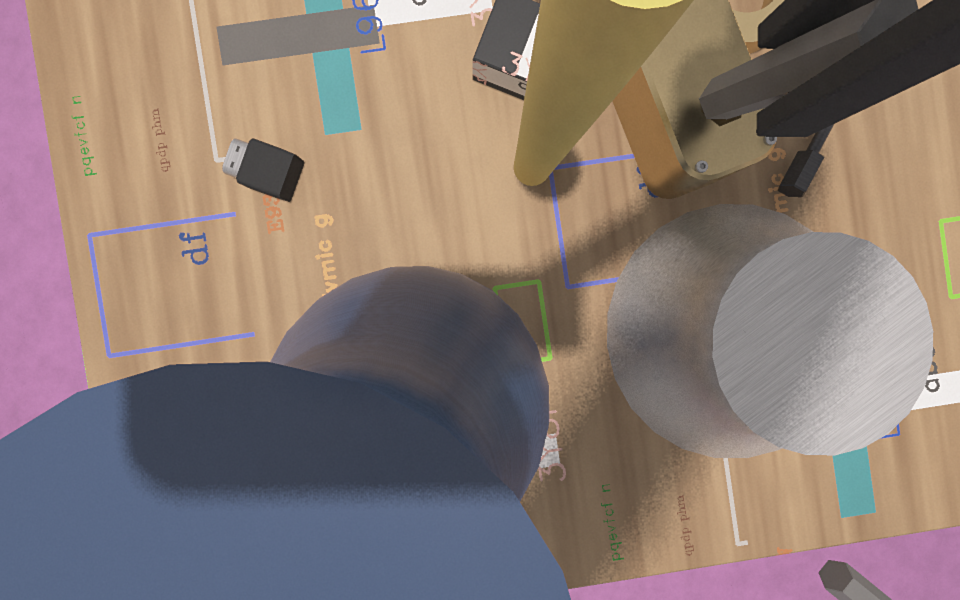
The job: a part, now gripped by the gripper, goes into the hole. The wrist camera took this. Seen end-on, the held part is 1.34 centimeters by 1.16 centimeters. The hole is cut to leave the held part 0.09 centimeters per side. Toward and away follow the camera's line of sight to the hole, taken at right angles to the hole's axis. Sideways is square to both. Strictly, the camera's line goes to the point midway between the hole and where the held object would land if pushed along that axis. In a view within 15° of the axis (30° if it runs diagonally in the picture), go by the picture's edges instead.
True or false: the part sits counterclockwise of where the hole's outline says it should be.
False.
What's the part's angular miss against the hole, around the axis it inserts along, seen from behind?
22 degrees clockwise
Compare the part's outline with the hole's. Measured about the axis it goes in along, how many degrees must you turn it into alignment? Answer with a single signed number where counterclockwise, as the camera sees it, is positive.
+22 degrees
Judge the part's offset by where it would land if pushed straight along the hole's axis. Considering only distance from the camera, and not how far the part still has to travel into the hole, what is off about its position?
It is too close to the camera
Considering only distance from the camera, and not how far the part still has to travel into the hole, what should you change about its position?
Move it farther from the camera
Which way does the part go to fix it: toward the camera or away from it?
Away from the camera, 5 mm.
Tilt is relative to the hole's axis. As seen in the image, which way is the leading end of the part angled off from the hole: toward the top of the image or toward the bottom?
top
